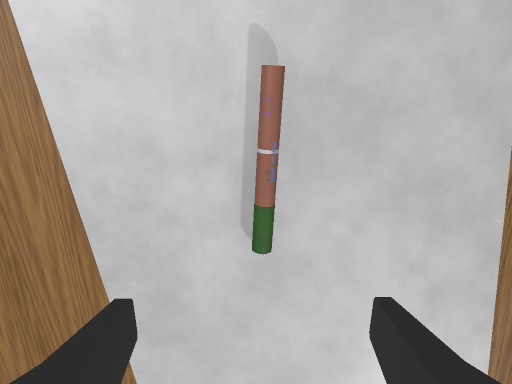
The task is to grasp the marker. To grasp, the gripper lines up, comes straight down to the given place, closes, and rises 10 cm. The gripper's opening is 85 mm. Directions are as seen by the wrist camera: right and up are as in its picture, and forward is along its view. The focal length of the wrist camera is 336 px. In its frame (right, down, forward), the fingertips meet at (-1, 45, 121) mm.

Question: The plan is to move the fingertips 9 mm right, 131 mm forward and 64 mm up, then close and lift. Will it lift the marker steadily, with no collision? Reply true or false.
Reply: true

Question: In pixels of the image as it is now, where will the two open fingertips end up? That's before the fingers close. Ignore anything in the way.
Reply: (210, 167) and (323, 167)

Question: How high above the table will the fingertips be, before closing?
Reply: 7 mm

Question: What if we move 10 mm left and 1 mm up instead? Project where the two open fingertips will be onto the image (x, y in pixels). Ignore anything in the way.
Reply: (108, 314) and (344, 313)

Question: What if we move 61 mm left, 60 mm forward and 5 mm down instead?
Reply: (61, 285) and (219, 285)

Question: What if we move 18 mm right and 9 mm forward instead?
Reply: (189, 308) and (408, 307)

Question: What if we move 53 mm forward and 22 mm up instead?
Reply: (172, 237) and (336, 236)
